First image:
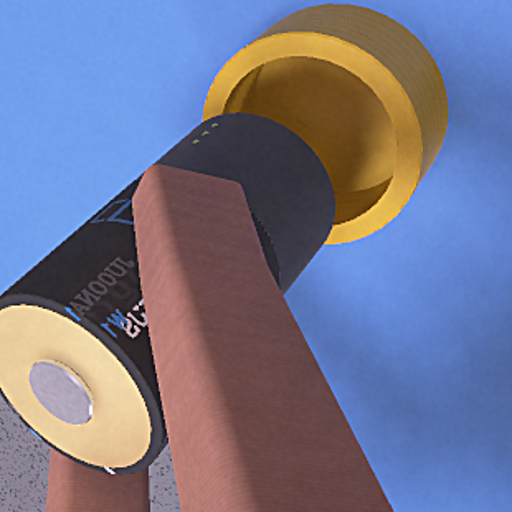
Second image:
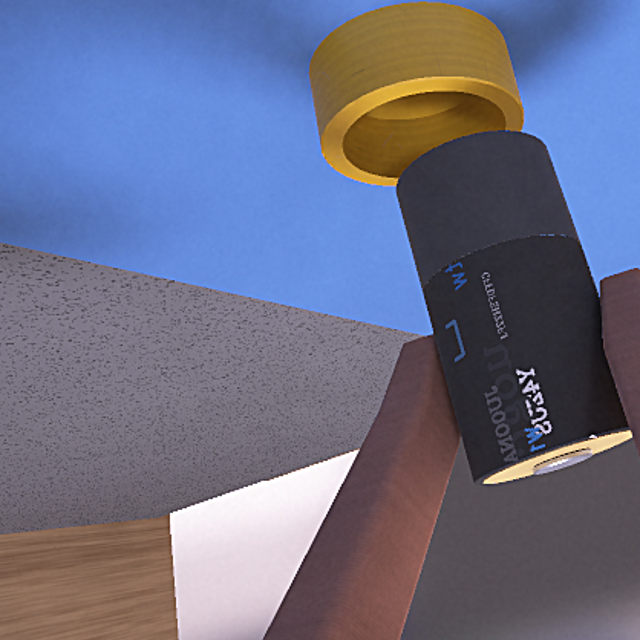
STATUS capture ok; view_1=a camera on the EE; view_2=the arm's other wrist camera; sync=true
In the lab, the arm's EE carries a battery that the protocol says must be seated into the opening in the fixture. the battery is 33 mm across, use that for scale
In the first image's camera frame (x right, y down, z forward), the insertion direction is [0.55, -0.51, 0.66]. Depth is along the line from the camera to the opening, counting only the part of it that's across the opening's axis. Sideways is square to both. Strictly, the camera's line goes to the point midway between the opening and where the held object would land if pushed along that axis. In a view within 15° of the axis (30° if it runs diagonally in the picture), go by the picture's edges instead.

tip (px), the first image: (252, 192)
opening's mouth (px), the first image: (303, 145)
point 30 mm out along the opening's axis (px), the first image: (236, 216)
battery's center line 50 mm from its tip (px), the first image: (106, 345)
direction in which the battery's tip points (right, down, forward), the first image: [0.58, -0.54, 0.62]
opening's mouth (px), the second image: (426, 138)
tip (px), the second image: (473, 173)
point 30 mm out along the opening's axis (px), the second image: (453, 266)
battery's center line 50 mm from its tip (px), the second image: (543, 400)
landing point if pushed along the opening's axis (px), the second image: (462, 129)
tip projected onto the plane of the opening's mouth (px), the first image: (275, 168)

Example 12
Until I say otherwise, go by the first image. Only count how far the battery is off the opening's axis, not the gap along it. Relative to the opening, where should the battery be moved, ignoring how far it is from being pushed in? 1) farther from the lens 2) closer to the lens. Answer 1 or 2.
2

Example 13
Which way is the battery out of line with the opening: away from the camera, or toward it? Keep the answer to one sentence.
It is out of line away from the camera.

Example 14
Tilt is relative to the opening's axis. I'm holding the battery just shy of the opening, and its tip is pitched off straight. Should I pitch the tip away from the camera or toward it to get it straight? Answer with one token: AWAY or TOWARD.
AWAY

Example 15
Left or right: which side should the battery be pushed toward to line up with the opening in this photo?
right

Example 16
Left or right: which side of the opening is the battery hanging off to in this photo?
left

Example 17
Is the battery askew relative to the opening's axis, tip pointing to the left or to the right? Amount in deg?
0°
